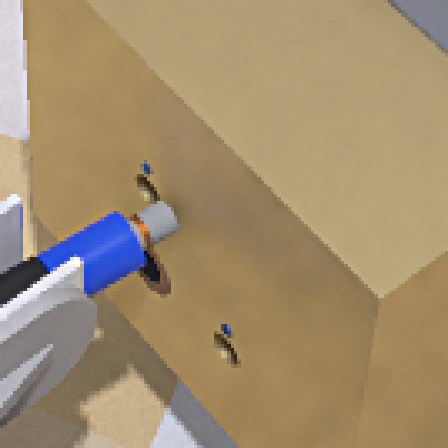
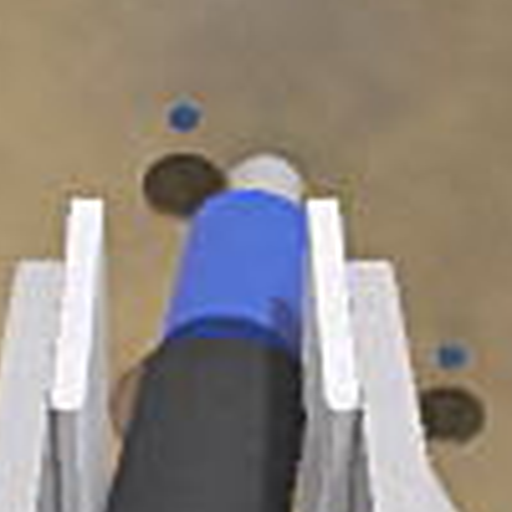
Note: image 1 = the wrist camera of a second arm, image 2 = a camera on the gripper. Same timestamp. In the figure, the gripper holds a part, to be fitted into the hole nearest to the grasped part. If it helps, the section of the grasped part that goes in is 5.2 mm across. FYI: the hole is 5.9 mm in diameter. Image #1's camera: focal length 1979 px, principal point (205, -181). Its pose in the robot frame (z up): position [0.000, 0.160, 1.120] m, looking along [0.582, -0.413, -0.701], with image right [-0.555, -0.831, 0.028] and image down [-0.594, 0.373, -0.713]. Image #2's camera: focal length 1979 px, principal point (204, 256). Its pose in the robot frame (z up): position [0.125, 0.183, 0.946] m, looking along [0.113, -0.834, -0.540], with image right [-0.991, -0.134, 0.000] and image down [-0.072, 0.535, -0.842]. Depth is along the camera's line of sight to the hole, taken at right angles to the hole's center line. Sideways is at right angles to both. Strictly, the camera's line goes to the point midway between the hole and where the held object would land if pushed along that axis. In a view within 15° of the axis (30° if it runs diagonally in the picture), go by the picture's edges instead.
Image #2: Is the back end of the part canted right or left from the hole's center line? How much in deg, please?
6° left

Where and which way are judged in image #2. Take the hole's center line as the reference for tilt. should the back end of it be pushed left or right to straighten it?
right

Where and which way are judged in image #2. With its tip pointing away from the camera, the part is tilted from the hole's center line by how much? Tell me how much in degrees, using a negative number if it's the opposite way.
-4

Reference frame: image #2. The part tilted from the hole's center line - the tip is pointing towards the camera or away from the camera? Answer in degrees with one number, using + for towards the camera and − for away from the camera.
4

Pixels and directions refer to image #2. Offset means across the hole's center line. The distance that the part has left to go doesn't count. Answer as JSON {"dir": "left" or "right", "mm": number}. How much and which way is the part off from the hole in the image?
{"dir": "right", "mm": 5.6}

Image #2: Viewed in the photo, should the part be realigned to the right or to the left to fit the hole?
Left

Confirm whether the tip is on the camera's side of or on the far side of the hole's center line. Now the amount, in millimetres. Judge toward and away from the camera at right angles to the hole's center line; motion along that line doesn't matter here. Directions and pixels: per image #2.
0.9 mm to the camera's side
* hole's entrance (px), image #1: (147, 190)
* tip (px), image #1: (169, 215)
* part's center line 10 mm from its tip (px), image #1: (110, 249)
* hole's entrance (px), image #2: (184, 189)
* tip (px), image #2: (266, 186)
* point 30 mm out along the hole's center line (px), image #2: (158, 462)
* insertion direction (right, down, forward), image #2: [0.04, -0.54, 0.84]
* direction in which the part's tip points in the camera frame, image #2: [0.14, -0.59, 0.80]
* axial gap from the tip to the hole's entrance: 0.4 mm
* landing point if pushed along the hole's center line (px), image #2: (266, 183)
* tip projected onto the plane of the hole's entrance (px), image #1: (171, 213)
